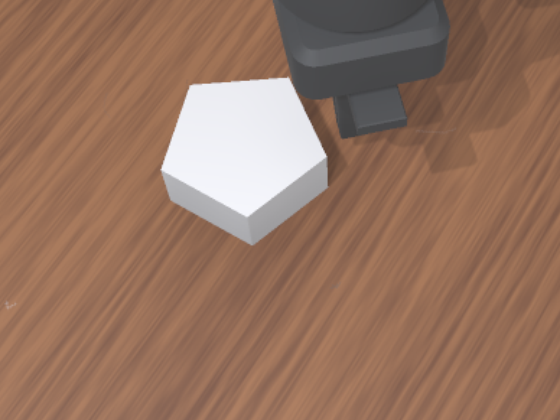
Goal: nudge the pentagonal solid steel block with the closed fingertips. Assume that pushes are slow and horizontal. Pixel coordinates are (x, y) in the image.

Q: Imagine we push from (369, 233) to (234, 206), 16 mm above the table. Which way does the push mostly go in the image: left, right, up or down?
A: left

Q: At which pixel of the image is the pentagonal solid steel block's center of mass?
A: (245, 156)

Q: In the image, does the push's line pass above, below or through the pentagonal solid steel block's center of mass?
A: Below it

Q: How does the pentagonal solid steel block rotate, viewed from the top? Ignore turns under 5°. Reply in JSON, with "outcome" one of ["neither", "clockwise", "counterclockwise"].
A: {"outcome": "clockwise"}
